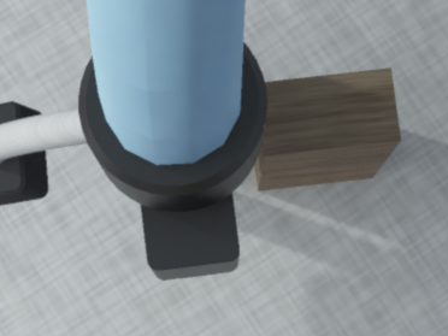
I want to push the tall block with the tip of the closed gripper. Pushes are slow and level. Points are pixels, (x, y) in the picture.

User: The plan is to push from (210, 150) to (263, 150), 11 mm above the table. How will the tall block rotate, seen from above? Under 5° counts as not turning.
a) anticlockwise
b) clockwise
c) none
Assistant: c
